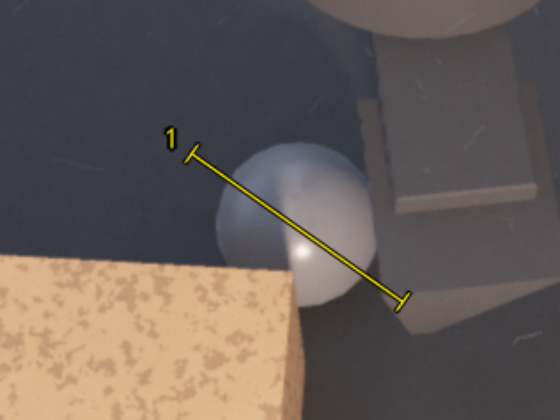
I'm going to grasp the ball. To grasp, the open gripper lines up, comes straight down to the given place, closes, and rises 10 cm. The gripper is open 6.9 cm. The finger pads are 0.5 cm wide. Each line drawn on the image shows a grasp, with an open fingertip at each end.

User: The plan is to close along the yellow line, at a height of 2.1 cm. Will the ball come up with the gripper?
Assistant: Yes.
